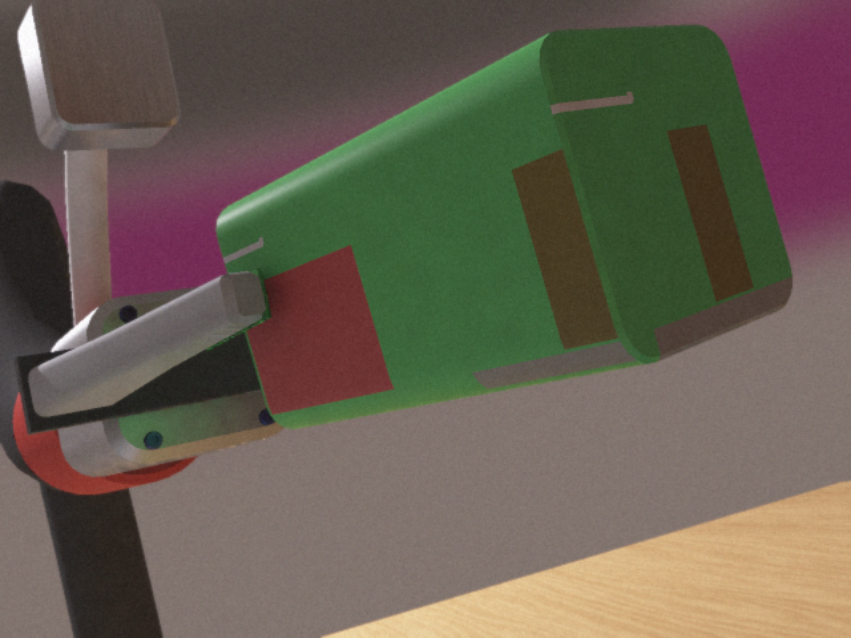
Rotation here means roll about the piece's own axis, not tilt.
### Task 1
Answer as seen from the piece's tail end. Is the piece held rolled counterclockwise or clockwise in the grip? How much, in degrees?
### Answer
Clockwise, 6.0°
